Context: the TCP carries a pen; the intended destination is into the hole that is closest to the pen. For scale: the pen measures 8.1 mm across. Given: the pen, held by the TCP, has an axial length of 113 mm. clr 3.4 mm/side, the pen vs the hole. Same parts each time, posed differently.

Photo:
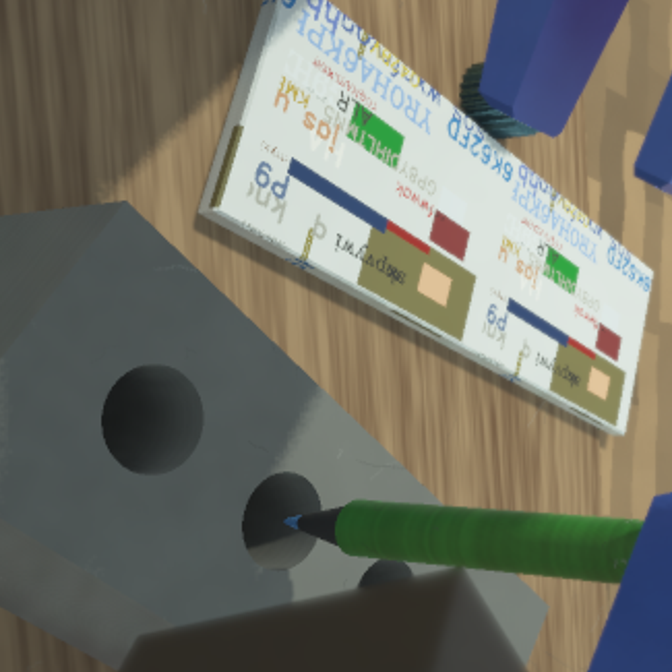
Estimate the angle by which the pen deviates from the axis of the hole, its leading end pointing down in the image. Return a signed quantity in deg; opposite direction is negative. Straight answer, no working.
0.0
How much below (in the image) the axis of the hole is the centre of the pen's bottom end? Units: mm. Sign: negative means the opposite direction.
0

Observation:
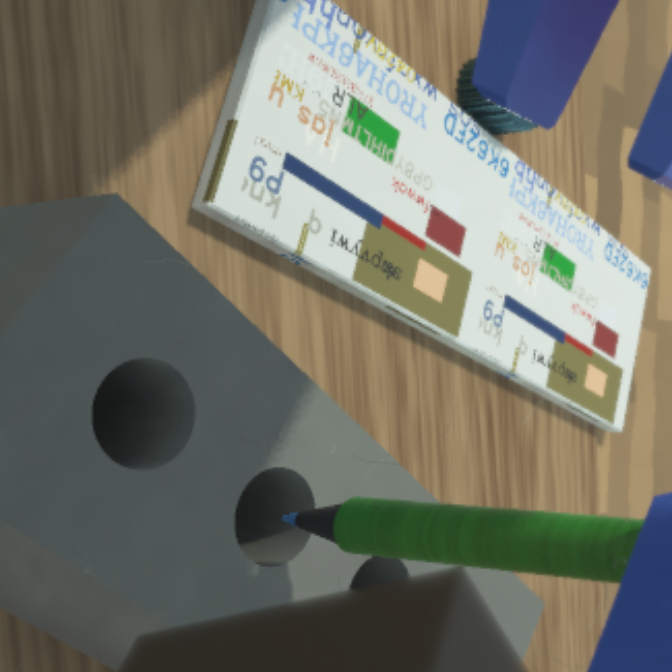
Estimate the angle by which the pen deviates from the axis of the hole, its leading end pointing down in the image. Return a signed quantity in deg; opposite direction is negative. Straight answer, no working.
-0.3
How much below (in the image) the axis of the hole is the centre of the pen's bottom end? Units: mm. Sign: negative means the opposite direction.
0

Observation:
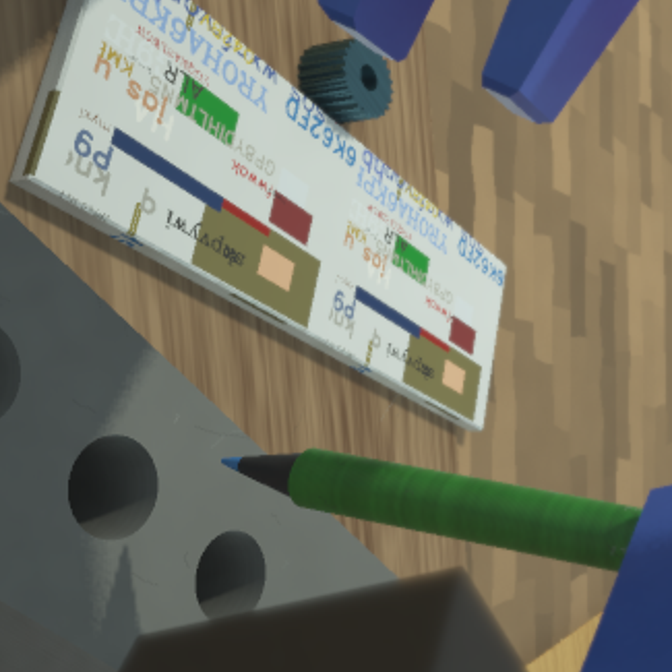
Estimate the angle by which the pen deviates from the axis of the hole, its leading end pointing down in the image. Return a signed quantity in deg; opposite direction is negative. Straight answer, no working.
-10.2
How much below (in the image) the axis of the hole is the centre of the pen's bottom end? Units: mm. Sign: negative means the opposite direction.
-3

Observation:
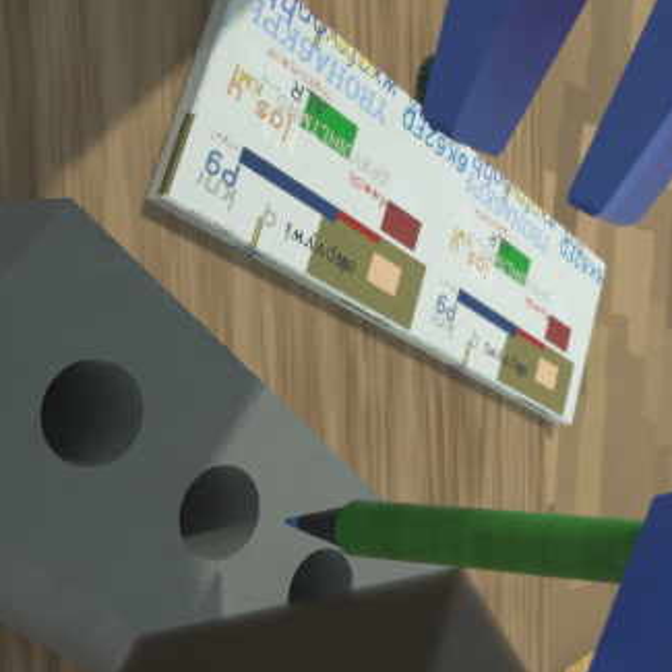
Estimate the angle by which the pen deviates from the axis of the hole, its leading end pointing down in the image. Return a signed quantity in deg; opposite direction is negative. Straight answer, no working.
2.0

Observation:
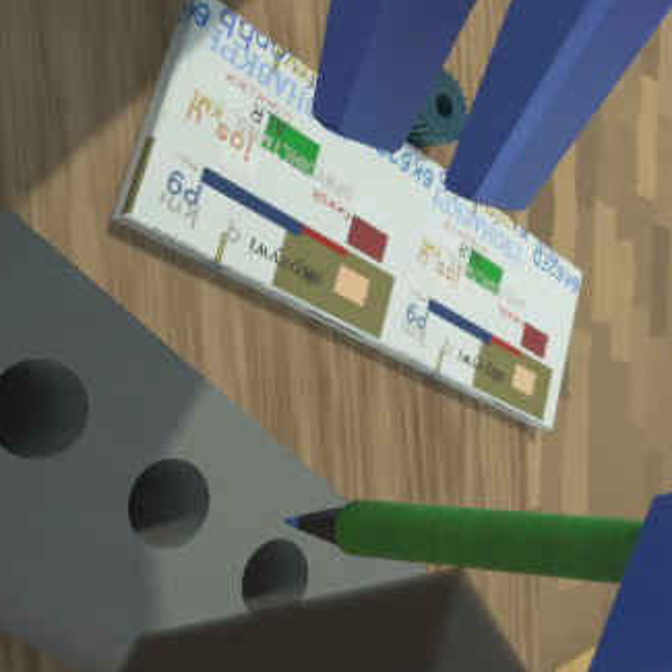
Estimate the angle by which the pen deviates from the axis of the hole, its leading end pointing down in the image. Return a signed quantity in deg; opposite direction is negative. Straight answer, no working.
0.0
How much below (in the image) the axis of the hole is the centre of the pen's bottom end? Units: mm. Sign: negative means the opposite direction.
1

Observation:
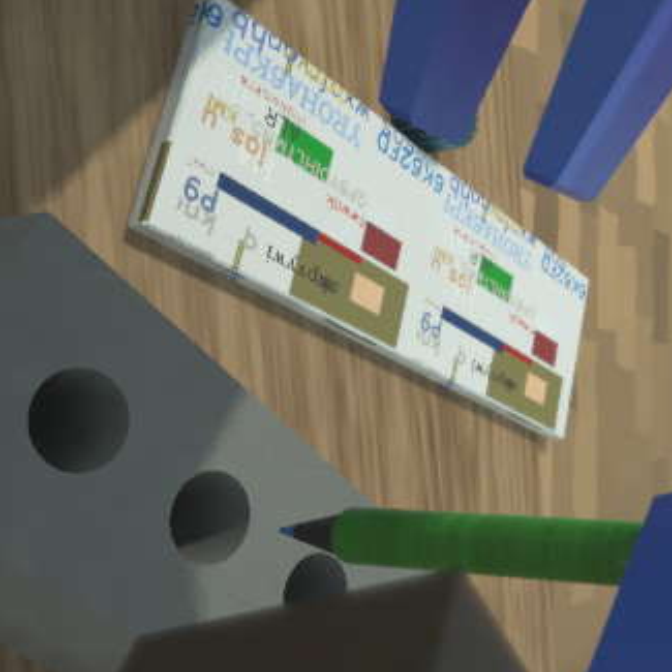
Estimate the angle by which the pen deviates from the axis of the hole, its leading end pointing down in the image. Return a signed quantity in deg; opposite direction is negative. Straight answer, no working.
-0.8
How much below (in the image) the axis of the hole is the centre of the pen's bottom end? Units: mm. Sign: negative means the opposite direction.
1

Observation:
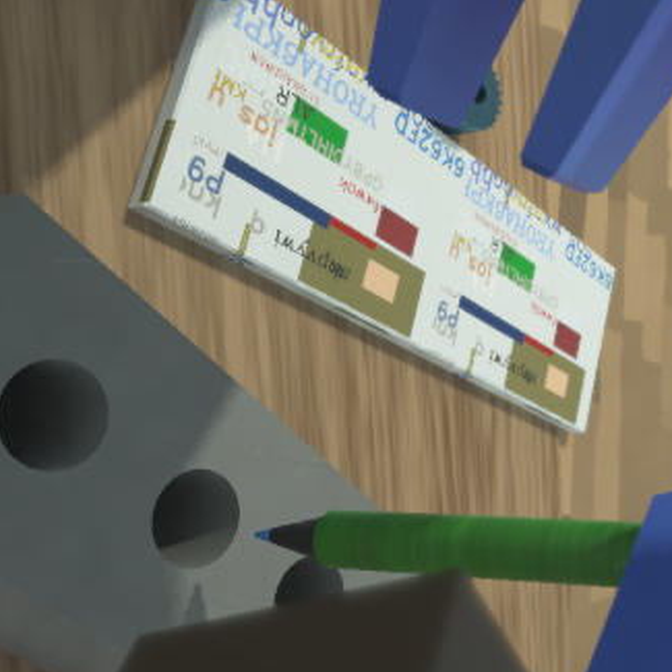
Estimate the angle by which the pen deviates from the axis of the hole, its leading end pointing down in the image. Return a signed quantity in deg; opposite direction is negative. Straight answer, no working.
1.9
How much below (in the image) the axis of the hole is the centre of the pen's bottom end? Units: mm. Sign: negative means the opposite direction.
1

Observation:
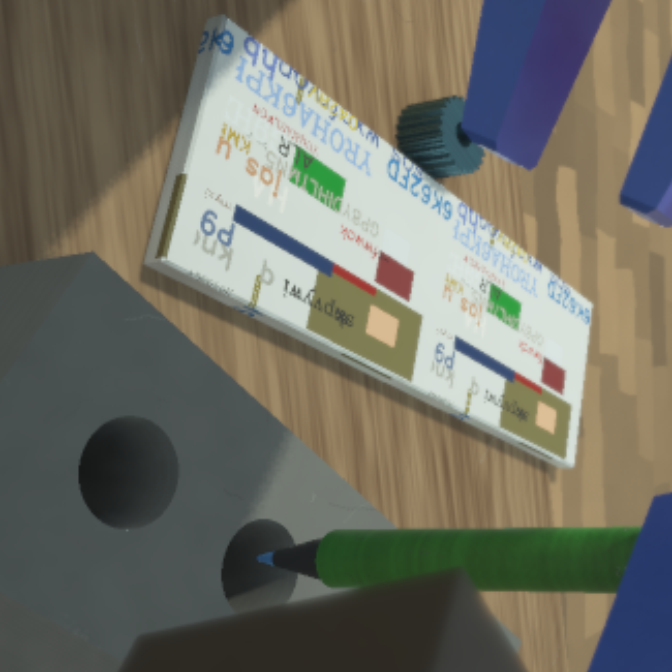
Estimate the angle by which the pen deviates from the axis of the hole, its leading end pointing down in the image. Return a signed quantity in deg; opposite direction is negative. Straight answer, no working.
0.0
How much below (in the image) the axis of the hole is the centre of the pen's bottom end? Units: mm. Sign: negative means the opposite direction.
-2
